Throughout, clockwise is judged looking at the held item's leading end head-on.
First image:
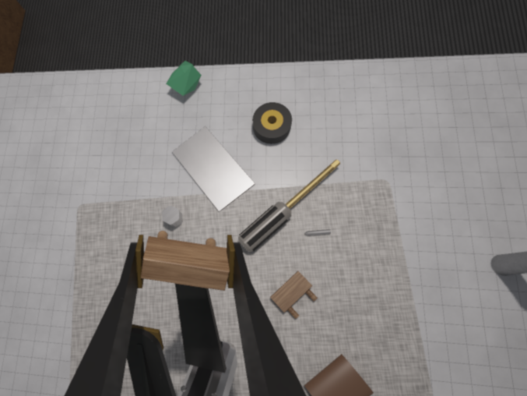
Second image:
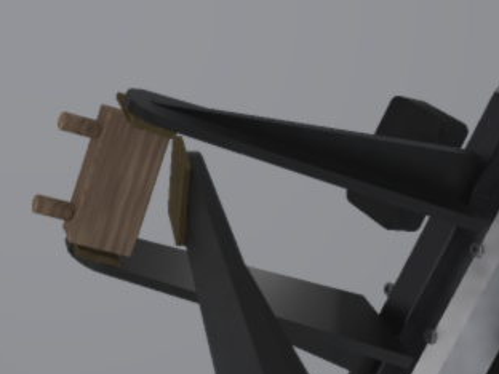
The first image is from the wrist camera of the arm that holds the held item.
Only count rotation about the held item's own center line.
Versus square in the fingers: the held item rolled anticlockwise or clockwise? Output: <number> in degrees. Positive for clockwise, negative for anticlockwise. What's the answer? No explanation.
-9
